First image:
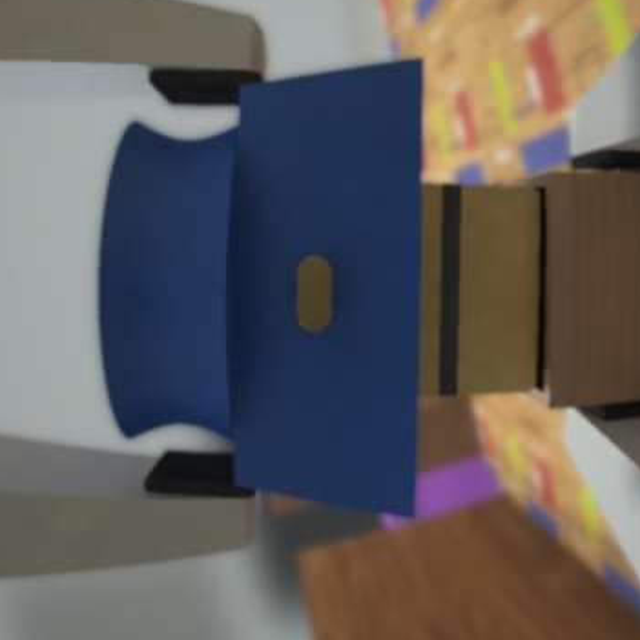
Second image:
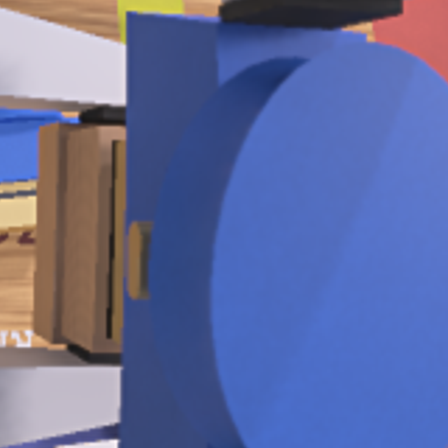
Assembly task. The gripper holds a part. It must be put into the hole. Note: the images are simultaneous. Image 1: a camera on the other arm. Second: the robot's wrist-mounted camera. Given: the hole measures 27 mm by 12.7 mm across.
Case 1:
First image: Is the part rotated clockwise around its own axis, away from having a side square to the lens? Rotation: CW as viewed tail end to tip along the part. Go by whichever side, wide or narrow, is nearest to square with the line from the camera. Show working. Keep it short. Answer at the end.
Across its tip, its midline runs from (521, 378) to (525, 195)
Square to the camera, that would run from (523, 379) to (523, 196)
So it's rolled about 3° clockwise
=> Yes
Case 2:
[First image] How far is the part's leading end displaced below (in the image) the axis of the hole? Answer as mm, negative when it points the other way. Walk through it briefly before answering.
Tip at (524, 287), hole at (528, 287)
Gap along the axis ≈ 0.7 mm
Pushed straight in, it lands at (528, 287)
Its miss has a component of 0.5 px down in the image
Scale that way ≈ 7.26 px/mm
Offset = 0.5 / 7.26 = 0.1 mm
=> 0.1
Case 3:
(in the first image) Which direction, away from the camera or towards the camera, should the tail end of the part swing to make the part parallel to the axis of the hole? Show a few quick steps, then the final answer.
If it were straight, the part would be seen about 69° from end-on
It's seen about 71° from end-on
Its tail end leans 71 - 69 = 2° away from the camera, so its tip points towards the camera
=> Towards
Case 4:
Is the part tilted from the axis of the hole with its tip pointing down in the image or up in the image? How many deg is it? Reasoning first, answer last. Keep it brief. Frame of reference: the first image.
Tip at (524, 287)
50 mm back along its center line: (153, 281)
If it were straight, that would be at (149, 290)
The difference has a component of 8.7 px up in the image
At about 7.7 px/mm, that's 8.7 / 7.7 = 1.1 mm
Its tail end leans asin(1.1 / 50) = 1° that way, so its tip points down in the image
=> Down, 1°
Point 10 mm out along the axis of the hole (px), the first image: (458, 289)
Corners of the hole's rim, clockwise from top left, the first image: (512, 191), (546, 186), (544, 393), (510, 374)
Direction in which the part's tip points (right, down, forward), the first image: [0.99, 0.03, 0.14]
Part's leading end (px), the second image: (155, 240)
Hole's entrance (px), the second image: (154, 240)
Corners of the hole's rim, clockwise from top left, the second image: (112, 139), (199, 143), (193, 338), (105, 339)
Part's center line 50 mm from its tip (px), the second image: (354, 277)
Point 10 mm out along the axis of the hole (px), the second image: (179, 244)
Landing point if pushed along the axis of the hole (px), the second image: (153, 240)
